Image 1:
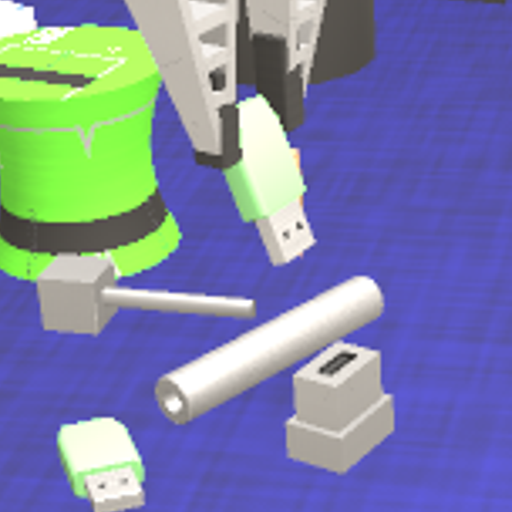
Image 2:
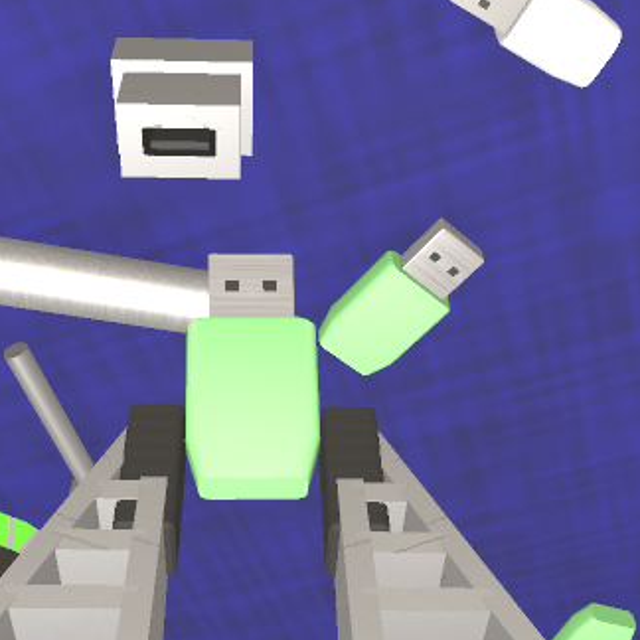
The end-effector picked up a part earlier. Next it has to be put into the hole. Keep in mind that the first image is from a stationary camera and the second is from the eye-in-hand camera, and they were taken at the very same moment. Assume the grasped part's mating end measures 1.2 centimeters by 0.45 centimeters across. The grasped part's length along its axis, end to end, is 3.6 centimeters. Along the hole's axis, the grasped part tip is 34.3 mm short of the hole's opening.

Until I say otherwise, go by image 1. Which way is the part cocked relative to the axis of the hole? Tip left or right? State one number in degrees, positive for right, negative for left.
17.8
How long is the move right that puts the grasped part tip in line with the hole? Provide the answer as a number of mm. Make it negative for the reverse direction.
8.6
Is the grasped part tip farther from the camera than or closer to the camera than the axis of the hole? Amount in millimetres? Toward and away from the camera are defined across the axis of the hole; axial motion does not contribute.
8.8 mm closer
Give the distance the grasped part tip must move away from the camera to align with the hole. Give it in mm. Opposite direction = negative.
8.8
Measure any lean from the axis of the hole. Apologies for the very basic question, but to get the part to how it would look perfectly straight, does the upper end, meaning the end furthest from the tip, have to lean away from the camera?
No
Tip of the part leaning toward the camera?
Yes
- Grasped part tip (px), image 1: (294, 254)
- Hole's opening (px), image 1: (337, 363)
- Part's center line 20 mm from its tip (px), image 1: (262, 174)
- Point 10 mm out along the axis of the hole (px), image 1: (335, 327)
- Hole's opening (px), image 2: (179, 142)
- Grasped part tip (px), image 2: (250, 262)
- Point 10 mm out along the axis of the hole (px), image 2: (175, 170)
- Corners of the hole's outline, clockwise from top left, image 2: (141, 127), (216, 128), (216, 156), (143, 155)
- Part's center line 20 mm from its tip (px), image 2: (252, 382)
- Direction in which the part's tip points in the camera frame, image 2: [-0.02, -0.91, 0.42]
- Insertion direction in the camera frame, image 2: [-0.01, -0.70, 0.72]
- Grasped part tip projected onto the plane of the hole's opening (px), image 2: (252, 154)
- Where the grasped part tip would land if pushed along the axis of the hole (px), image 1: (303, 382)
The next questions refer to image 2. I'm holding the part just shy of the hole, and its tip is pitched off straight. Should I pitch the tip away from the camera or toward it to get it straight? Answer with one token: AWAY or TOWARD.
AWAY
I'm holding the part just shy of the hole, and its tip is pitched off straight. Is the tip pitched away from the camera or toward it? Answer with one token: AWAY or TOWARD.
TOWARD
